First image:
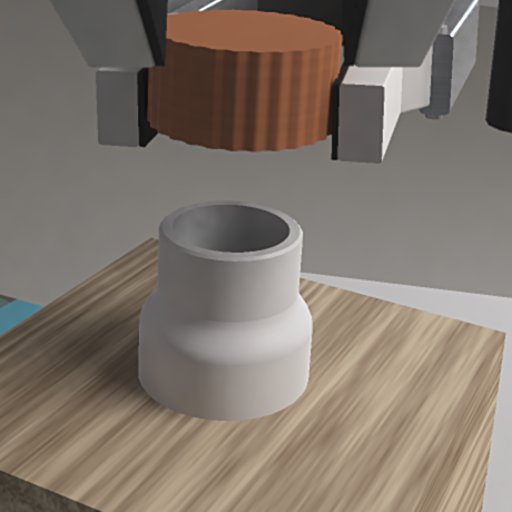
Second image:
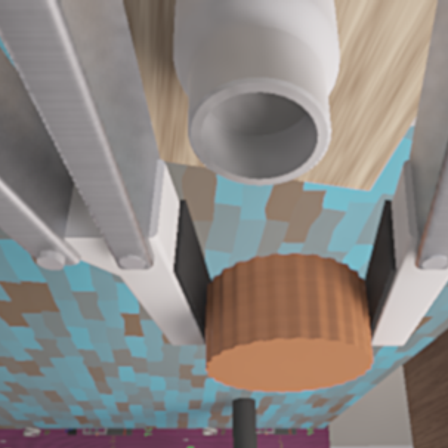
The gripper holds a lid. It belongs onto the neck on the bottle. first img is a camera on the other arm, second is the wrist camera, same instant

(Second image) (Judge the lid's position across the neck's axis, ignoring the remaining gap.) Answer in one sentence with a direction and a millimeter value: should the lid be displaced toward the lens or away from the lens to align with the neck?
It should be displaced 19.3 mm toward the lens.
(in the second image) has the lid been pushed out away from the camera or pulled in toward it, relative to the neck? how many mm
pushed out away from the camera, 19.3 mm
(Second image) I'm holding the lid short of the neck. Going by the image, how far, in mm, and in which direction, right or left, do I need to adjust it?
5.3 mm, left
